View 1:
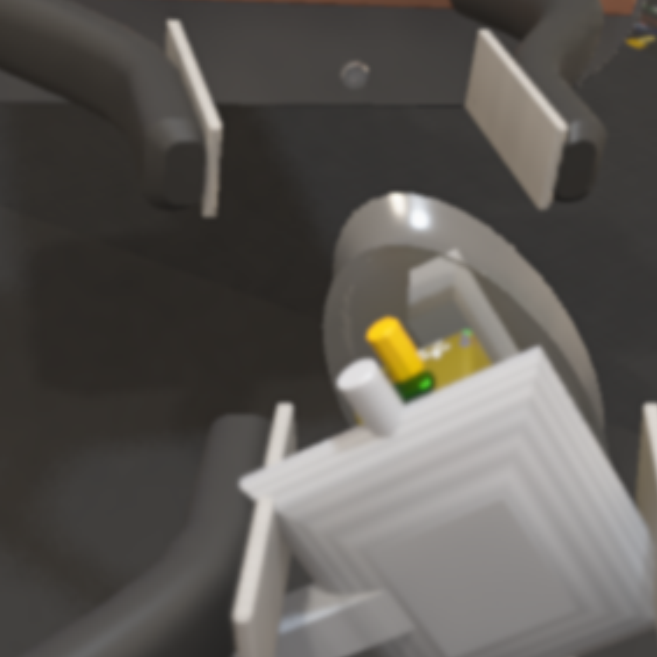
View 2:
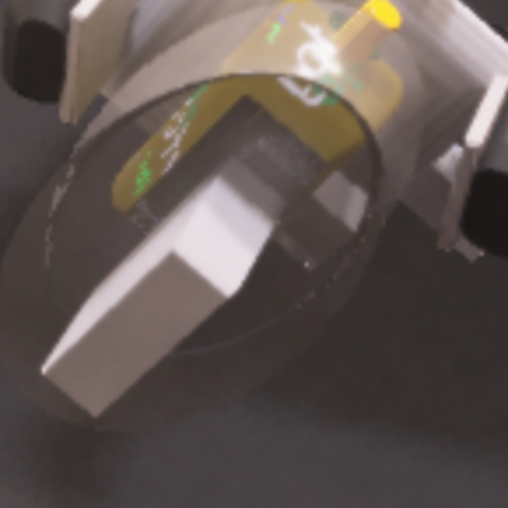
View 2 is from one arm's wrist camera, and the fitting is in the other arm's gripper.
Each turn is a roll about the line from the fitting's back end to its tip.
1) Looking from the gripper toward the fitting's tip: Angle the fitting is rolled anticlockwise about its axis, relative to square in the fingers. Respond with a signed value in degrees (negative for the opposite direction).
28

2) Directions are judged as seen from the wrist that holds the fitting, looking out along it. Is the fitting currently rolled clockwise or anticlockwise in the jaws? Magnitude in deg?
Anticlockwise, 28°

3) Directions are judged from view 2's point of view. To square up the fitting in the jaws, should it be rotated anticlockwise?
Yes

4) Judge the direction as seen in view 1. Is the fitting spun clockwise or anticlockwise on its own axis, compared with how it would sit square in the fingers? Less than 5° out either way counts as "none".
Anticlockwise
